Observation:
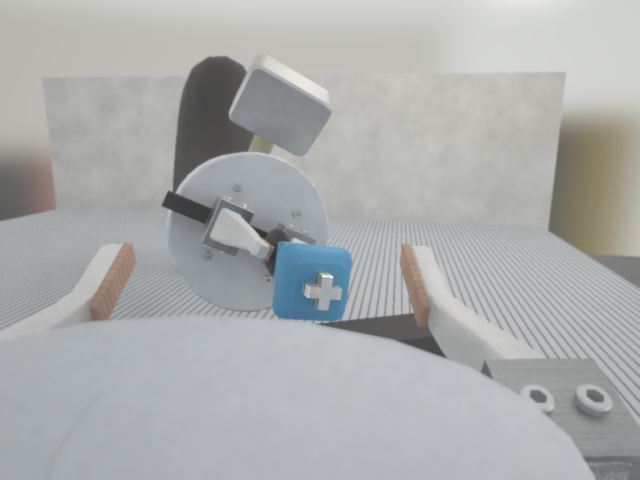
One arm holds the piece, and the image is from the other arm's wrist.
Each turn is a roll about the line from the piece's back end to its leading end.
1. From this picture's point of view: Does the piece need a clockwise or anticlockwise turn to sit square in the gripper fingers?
clockwise

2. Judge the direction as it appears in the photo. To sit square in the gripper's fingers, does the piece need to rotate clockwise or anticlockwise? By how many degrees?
17 degrees clockwise
